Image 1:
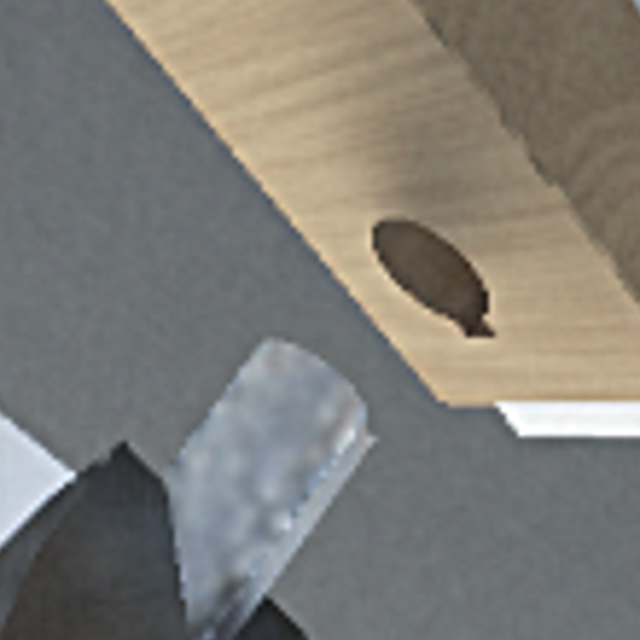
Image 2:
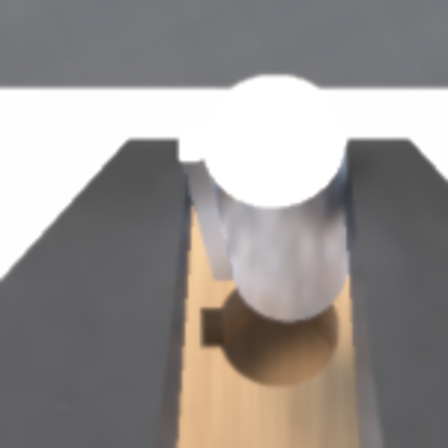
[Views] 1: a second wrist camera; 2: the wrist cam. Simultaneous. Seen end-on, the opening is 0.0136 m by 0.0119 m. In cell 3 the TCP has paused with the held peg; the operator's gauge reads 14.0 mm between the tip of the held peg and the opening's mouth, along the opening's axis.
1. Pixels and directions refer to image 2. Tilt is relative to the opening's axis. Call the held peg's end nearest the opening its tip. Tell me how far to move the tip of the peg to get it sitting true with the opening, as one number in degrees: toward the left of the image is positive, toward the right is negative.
3°
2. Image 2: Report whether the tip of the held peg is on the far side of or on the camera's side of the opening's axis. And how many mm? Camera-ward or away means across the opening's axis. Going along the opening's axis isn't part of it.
Far side, 1 mm
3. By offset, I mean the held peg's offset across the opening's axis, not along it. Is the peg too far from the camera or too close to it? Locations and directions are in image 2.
Too far from the camera, by 1 mm.
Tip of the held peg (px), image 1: (311, 383)
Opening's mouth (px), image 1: (429, 271)
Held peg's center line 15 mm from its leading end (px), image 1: (205, 528)
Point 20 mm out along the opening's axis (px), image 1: (280, 446)
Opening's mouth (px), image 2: (278, 328)
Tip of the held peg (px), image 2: (290, 264)
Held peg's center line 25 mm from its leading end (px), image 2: (275, 157)
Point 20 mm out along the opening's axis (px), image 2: (279, 251)
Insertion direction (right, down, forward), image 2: [0.00, 0.44, 0.90]
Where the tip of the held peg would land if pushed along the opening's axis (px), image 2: (288, 317)
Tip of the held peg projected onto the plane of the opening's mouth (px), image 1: (414, 263)
